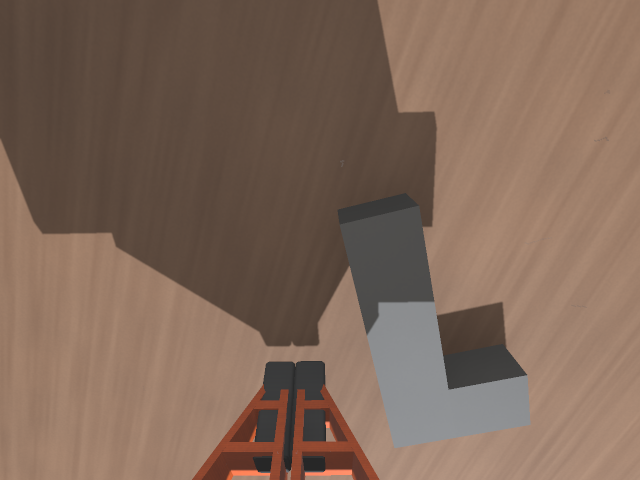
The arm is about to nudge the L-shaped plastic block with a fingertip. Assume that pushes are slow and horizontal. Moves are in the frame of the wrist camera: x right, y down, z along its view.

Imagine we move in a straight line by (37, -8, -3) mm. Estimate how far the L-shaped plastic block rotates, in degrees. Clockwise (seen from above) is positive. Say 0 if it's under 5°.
0

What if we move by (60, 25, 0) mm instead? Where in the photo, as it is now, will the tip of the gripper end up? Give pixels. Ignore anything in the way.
(474, 443)

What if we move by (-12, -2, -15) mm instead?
(251, 382)
